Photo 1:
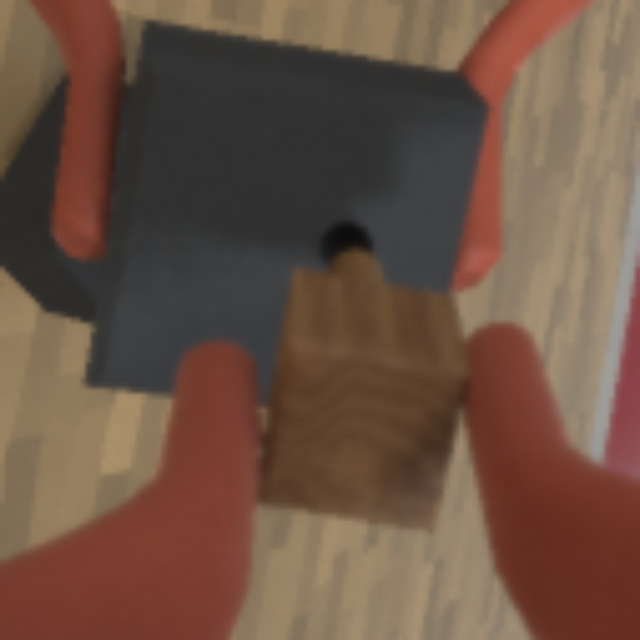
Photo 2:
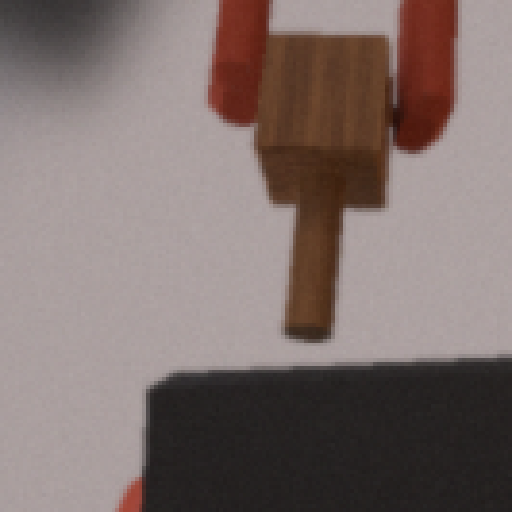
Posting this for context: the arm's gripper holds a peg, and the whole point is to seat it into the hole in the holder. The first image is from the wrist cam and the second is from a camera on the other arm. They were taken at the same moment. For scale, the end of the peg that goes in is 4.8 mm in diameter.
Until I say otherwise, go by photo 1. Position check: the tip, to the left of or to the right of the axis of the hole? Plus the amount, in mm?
0.0 mm
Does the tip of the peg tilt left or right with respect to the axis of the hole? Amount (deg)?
Right, 6°
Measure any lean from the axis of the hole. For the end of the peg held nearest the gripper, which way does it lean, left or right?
left
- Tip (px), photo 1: (355, 275)
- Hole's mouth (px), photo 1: (346, 247)
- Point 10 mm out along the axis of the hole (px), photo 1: (358, 287)
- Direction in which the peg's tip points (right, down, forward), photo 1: [-0.03, -0.23, 0.97]
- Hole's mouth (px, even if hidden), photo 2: (308, 408)
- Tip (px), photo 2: (307, 333)
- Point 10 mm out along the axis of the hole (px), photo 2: (307, 306)
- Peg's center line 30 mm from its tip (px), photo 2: (333, 66)
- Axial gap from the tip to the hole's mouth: 7.3 mm
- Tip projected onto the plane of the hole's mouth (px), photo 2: (308, 408)
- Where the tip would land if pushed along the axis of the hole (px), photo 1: (346, 247)
